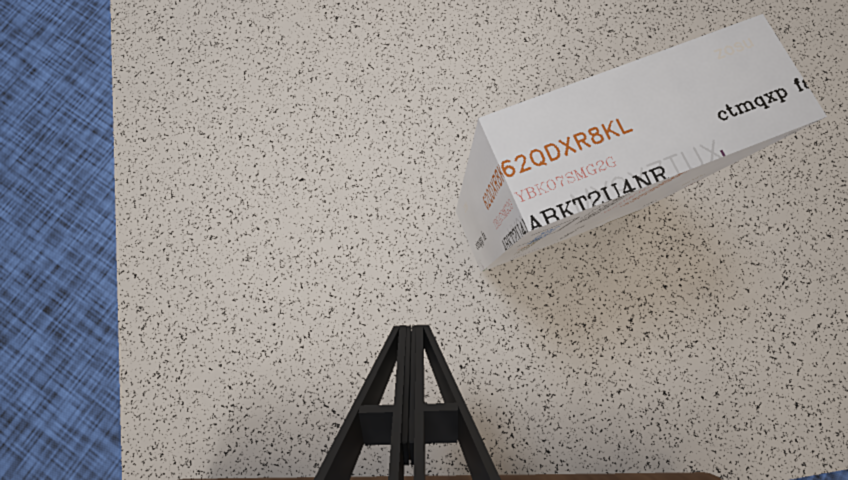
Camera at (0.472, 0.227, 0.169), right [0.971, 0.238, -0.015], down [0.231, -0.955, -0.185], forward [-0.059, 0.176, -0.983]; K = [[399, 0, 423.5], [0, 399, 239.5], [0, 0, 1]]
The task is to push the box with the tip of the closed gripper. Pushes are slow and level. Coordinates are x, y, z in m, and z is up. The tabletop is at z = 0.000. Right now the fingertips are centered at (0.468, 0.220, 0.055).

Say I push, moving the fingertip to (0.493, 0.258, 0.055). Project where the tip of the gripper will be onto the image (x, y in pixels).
(524, 227)

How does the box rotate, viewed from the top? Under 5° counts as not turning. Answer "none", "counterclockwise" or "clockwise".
none

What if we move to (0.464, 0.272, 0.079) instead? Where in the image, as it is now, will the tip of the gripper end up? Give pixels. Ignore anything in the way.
(441, 124)

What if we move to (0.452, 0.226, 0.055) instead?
(362, 300)

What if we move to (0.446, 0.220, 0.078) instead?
(312, 317)

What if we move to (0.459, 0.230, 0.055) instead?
(388, 292)
